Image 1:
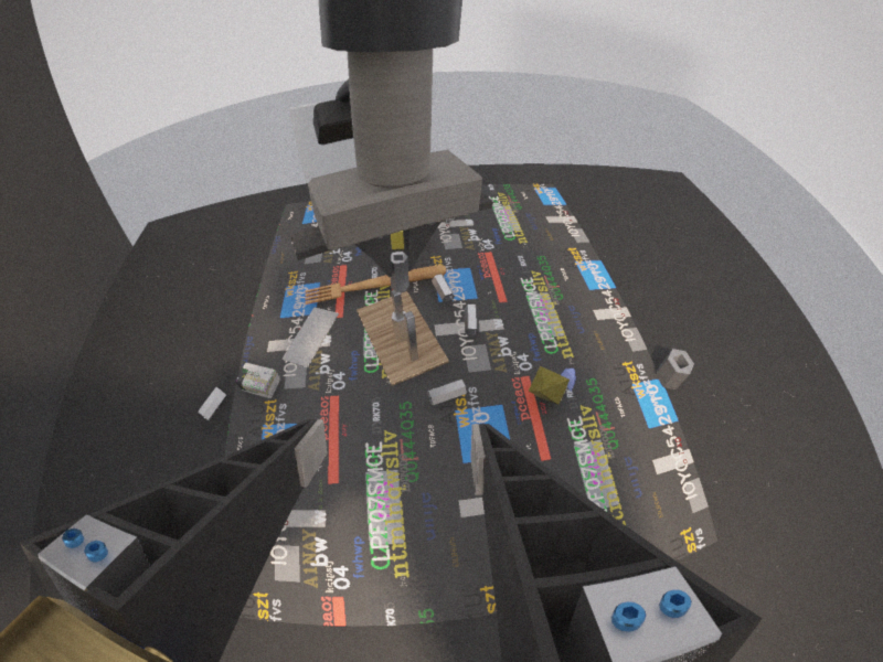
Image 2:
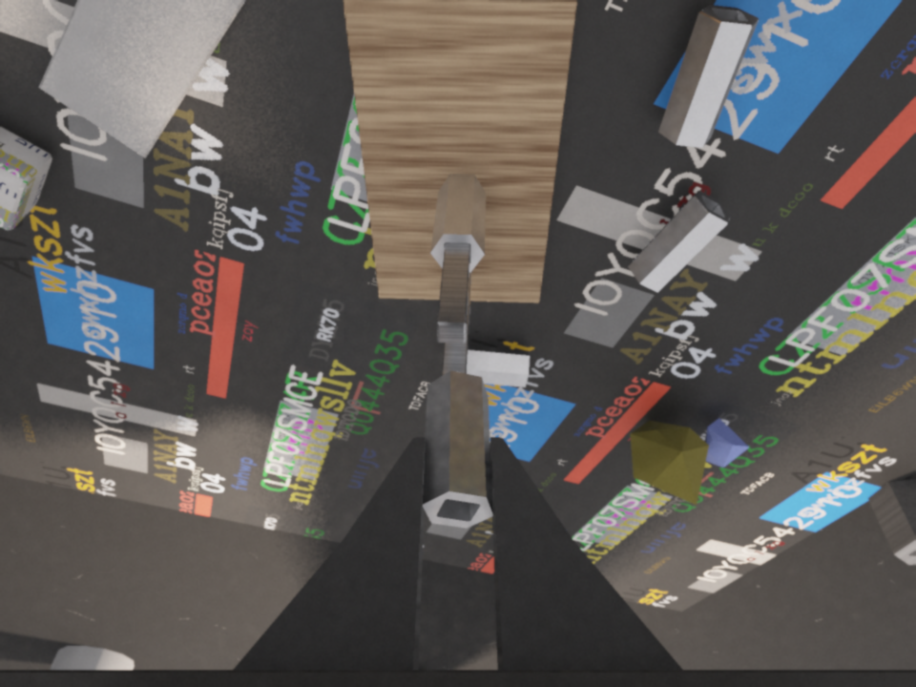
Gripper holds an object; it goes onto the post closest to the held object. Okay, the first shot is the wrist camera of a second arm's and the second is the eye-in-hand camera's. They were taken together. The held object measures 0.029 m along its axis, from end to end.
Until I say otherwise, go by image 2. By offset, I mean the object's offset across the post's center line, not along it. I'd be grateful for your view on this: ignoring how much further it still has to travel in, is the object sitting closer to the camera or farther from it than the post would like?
farther

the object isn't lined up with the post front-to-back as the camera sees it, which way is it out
back, away from the camera

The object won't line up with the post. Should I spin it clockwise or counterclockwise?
Spin it 17° counterclockwise.

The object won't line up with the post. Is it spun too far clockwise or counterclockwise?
It's spun 17° too far clockwise.

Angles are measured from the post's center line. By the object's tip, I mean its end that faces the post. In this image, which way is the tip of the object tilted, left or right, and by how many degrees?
Left, 3 degrees

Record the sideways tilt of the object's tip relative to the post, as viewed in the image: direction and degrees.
Left, 3°

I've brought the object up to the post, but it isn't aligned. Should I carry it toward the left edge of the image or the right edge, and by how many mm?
The left edge, 2.3 mm
